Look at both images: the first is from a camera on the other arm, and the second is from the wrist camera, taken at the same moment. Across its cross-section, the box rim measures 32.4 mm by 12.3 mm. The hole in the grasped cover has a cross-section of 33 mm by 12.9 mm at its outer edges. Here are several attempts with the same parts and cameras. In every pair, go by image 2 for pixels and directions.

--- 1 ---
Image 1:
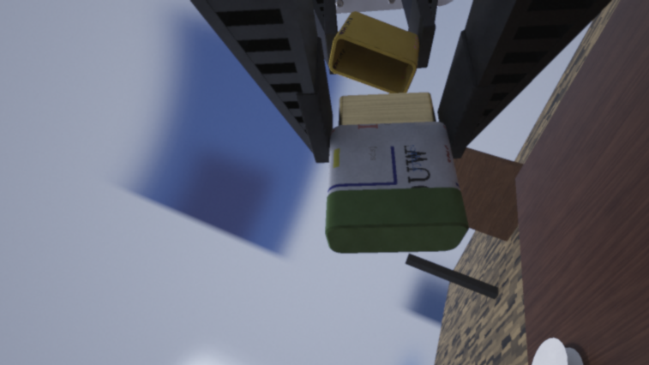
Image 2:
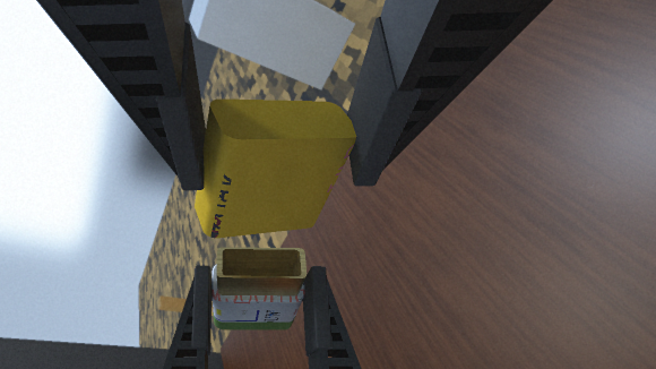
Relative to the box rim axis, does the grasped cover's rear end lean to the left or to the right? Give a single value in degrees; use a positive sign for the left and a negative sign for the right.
-8.3

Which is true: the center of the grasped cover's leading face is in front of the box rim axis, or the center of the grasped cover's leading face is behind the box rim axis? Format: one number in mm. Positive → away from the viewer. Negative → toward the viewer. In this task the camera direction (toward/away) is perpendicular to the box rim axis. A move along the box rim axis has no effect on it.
2

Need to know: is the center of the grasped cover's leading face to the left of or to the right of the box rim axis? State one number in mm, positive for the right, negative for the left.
-4

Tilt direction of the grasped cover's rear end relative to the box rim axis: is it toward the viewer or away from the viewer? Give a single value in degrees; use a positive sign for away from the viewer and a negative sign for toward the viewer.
13.1

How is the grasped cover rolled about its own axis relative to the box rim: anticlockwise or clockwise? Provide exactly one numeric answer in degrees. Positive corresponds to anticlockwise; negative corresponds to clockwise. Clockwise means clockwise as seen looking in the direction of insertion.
17.1
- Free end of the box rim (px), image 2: [261, 262]
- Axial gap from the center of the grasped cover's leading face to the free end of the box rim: 28 mm

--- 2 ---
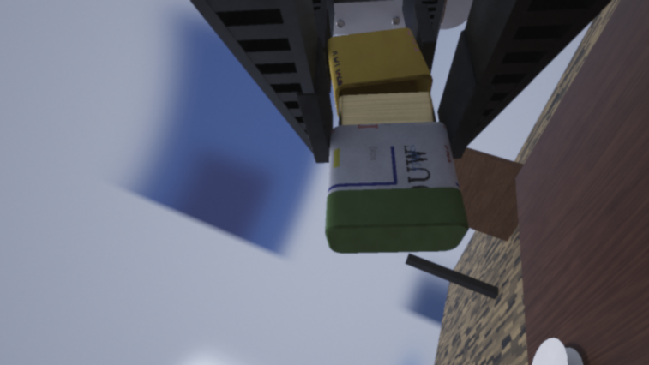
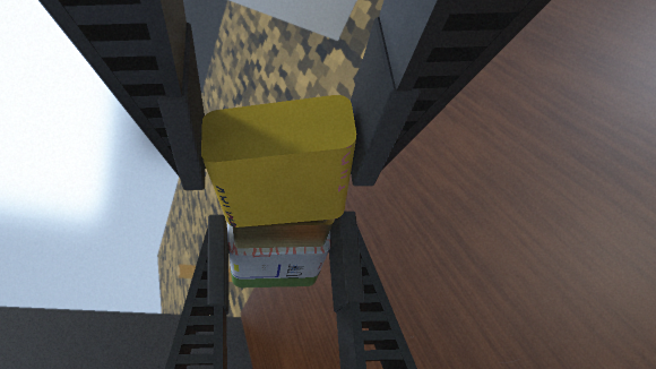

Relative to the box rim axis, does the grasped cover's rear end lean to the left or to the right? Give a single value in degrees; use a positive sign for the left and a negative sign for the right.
7.6

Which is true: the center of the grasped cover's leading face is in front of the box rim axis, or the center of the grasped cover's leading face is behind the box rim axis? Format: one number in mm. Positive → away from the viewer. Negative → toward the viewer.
0

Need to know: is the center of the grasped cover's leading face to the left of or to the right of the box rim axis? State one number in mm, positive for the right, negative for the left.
0

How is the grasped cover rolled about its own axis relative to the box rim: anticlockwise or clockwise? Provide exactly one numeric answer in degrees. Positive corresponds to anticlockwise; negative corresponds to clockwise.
0.0
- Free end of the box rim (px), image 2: [282, 208]
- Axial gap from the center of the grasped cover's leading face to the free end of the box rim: 5 mm

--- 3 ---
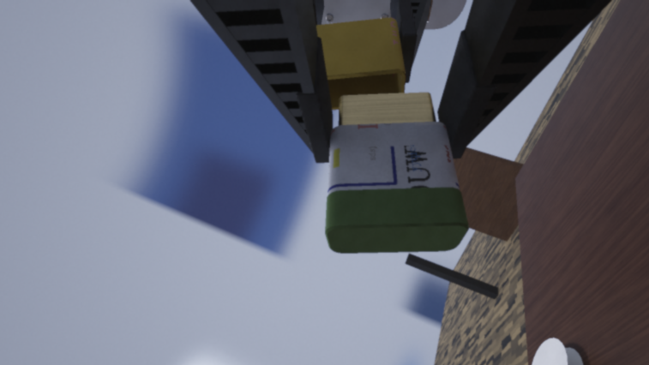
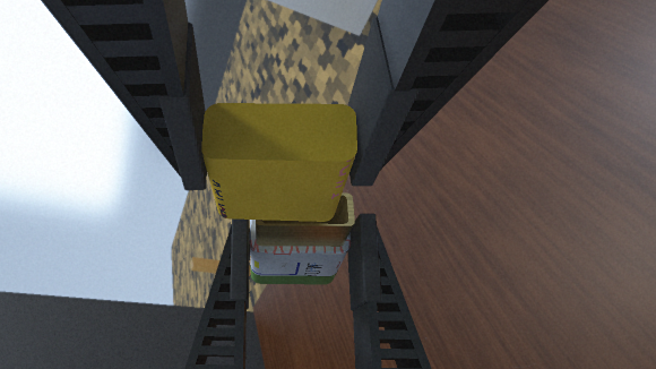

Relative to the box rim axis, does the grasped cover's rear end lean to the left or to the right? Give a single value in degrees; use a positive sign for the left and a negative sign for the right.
0.9

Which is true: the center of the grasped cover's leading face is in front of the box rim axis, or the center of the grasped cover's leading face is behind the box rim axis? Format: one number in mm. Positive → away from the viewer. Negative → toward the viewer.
-2

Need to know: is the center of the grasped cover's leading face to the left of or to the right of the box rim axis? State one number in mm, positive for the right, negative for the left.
-10

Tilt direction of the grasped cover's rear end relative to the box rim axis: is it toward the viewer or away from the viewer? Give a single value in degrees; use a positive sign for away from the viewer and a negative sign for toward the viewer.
-2.6

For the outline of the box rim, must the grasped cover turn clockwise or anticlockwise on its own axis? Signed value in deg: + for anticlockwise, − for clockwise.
2.3
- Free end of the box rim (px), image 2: [304, 209]
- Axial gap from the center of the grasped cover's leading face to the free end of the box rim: 9 mm
